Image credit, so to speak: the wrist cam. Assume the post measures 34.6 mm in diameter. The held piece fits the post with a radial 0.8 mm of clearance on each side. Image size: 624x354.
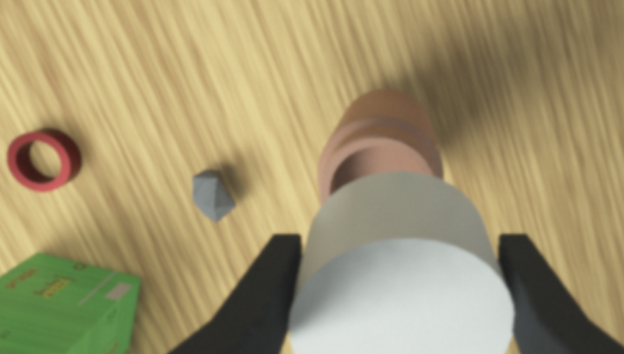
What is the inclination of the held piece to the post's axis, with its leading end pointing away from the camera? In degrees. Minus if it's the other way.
-10
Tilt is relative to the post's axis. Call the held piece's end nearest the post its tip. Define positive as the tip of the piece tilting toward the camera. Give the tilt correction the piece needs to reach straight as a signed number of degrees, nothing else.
-10
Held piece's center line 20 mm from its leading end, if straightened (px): (396, 303)
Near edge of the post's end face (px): (382, 138)
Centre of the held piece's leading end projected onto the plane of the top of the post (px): (398, 193)
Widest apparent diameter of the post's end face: 115 px
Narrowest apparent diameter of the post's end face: 107 px
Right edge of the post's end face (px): (435, 197)
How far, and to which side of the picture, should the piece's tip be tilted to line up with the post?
3° to the right
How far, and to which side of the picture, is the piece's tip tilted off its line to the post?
3° to the left
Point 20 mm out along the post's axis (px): (374, 223)
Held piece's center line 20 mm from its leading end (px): (401, 319)
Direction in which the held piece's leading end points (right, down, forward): [-0.05, -0.39, 0.92]
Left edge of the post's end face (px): (321, 189)
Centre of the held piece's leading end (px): (397, 249)
